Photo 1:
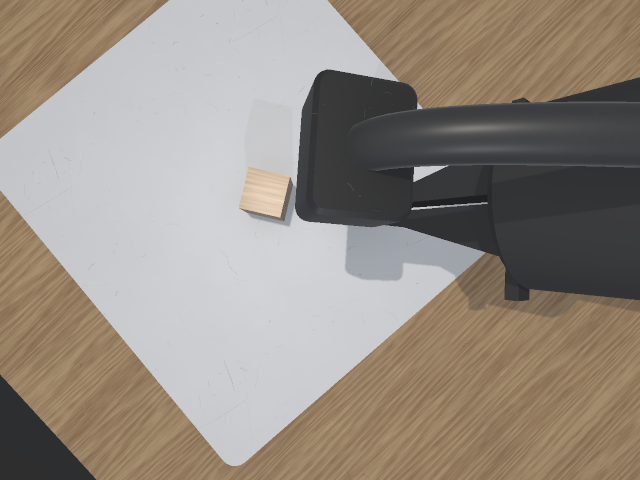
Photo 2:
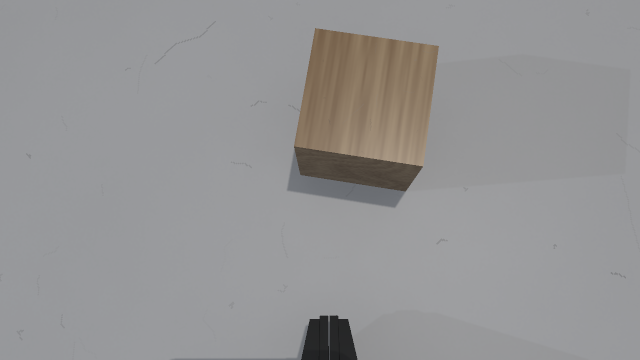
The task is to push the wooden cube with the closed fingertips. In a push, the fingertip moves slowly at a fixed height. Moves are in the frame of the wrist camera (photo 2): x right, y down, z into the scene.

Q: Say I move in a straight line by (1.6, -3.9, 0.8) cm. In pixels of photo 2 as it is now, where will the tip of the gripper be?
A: (391, 173)

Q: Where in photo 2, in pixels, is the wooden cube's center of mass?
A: (363, 115)

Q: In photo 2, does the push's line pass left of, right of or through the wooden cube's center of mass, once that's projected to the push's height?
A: Right of it

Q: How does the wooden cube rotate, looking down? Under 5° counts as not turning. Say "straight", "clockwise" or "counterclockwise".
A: counterclockwise
